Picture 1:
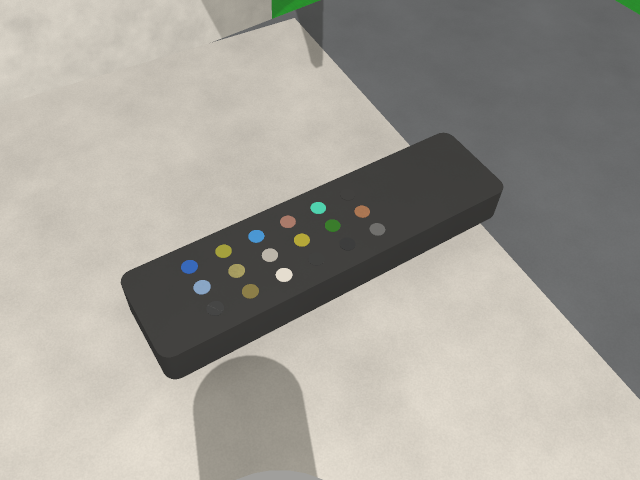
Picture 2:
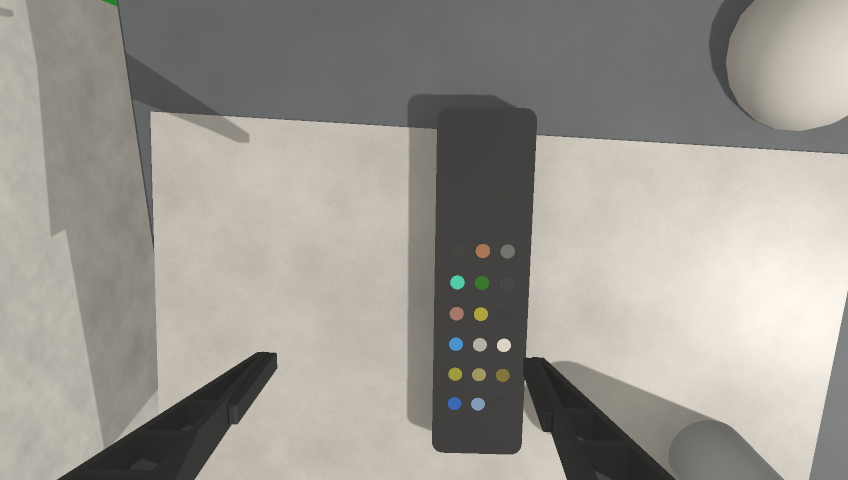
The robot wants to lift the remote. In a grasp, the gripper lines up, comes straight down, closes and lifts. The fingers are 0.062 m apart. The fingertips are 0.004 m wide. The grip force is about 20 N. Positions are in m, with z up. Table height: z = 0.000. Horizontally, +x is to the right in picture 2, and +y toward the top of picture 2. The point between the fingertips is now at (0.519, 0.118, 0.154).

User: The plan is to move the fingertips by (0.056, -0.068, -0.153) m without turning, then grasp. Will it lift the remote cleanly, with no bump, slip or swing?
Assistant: No.

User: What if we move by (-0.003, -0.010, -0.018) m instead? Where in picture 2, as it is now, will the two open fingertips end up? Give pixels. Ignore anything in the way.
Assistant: (286, 369) and (502, 373)

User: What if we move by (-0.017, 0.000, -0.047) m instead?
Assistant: (267, 304) and (451, 307)

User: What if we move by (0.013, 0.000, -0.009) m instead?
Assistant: (334, 348) and (567, 352)

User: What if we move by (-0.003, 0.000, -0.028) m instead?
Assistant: (295, 323) and (501, 327)
